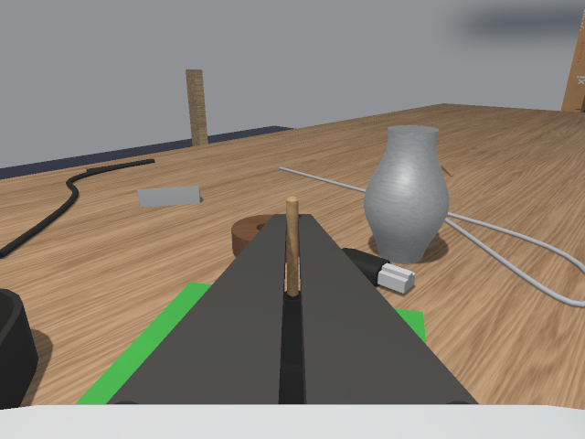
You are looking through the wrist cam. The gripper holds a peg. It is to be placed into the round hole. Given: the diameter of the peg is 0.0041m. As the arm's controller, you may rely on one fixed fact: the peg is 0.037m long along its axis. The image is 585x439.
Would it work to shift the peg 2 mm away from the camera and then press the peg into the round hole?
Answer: Yes. It's already straight, so go ahead.

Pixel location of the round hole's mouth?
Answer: [293, 294]

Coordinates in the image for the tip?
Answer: [292, 294]

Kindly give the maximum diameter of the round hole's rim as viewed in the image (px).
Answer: 13 px

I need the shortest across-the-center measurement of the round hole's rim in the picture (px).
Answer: 7 px

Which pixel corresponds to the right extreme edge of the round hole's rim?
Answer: [299, 294]

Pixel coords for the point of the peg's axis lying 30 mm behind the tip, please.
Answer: [292, 216]

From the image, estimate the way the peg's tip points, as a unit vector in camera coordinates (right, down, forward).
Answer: [0.01, 0.94, 0.35]

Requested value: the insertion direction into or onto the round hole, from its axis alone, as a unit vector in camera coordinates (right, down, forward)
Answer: [0.00, 0.93, 0.36]

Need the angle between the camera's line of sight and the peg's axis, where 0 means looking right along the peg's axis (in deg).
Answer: 59.2°

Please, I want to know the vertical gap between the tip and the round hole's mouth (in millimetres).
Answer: 1 mm

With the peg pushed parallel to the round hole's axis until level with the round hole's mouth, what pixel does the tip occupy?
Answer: [292, 297]

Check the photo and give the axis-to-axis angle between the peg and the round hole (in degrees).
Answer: 1.1°
